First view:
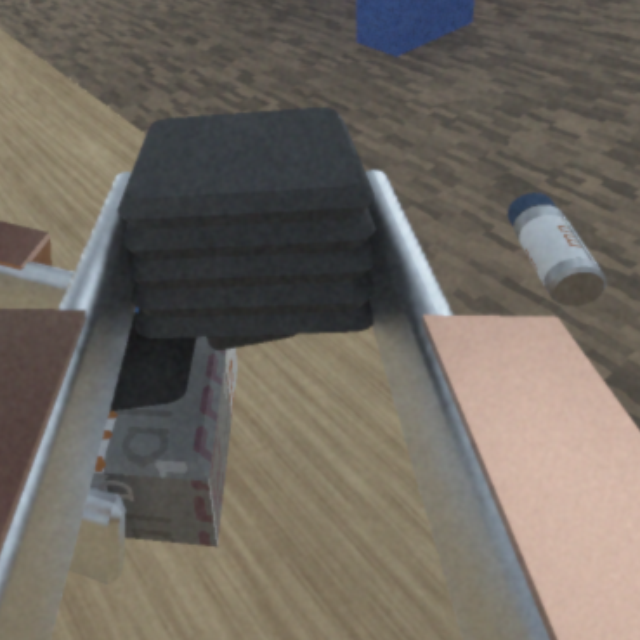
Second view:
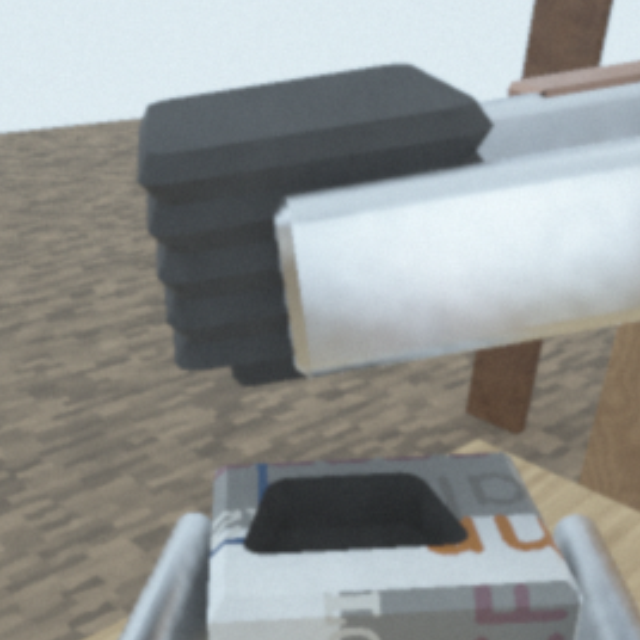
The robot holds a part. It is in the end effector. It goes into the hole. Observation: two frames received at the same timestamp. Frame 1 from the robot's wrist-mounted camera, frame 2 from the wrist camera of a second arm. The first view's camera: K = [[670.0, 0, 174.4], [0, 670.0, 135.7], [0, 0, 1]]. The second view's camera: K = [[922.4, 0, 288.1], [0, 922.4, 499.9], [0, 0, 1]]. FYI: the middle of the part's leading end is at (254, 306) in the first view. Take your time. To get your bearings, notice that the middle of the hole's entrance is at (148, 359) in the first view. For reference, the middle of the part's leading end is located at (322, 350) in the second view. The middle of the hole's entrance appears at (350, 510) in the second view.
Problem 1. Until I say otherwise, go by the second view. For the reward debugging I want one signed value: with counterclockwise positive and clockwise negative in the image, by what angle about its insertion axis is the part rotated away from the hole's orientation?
4.7°

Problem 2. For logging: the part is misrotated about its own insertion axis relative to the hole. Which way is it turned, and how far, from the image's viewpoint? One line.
counterclockwise 4.7 degrees

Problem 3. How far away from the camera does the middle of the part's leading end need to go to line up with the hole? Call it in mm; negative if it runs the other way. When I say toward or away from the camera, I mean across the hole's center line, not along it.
-23.8

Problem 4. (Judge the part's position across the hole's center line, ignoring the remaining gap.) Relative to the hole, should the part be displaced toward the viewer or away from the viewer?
Toward the viewer

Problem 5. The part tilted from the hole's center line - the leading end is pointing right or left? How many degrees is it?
Right, 5.5°
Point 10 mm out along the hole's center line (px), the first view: (142, 324)
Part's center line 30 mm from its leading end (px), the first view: (244, 173)
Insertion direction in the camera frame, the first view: [0.11, 0.89, 0.44]
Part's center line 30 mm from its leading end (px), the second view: (299, 146)
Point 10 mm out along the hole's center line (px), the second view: (350, 446)
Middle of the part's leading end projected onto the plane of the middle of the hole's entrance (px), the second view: (323, 431)
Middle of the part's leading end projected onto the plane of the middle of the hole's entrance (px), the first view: (258, 357)
